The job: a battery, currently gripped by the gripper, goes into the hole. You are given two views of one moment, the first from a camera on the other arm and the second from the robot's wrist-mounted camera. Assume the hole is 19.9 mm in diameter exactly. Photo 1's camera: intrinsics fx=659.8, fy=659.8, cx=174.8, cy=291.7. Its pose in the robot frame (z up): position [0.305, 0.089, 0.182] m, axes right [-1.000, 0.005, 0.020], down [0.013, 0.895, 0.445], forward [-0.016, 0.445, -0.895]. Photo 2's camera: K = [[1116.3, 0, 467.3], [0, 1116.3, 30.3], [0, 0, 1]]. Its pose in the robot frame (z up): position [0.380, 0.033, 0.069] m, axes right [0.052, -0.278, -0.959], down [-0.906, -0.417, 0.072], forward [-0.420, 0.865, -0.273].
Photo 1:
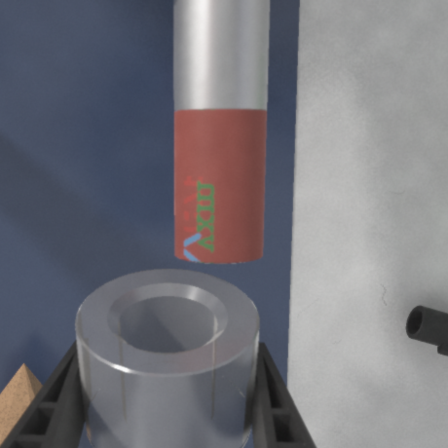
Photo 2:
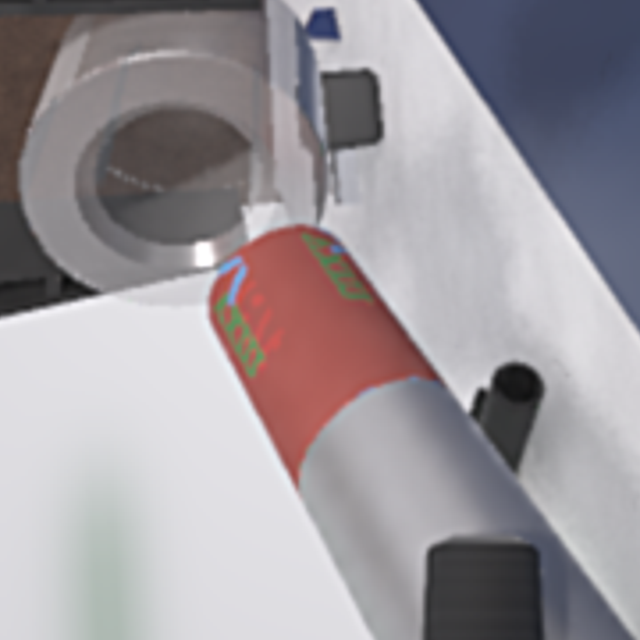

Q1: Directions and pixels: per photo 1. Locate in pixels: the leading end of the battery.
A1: [218, 256]

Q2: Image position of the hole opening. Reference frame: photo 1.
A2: [167, 315]

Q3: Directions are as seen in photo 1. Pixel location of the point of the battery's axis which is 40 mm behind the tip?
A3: [221, 53]

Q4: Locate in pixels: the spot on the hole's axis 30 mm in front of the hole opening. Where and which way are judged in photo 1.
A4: [166, 173]

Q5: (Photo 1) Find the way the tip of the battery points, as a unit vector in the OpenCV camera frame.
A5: [0.00, 0.97, 0.23]

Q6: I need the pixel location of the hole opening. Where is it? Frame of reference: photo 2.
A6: [177, 188]

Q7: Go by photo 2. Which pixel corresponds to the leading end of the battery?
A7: [280, 287]

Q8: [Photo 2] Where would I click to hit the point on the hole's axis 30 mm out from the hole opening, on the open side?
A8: [156, 357]

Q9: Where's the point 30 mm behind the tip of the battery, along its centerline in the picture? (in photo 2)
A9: [386, 458]

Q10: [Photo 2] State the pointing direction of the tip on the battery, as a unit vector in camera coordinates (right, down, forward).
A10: [-0.49, -0.39, 0.78]

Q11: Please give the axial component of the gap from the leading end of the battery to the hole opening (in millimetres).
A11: 6.4 mm

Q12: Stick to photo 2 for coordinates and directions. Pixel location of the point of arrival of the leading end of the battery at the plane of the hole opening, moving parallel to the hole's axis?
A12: [279, 256]

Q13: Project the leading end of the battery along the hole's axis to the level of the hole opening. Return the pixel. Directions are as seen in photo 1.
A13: [217, 282]

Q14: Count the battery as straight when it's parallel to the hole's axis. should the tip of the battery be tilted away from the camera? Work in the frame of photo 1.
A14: yes

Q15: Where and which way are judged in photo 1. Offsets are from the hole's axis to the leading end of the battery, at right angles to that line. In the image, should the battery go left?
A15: Yes

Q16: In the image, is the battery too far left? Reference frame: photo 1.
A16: No

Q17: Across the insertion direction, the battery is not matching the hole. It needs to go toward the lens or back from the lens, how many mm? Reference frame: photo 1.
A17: Toward the lens, 12.5 mm.

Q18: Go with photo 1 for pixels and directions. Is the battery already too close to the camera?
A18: No

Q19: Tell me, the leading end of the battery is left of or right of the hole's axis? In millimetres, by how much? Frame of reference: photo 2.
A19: right, 12.7 mm

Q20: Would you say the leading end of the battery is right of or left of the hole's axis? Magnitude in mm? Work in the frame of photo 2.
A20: right, 12.7 mm
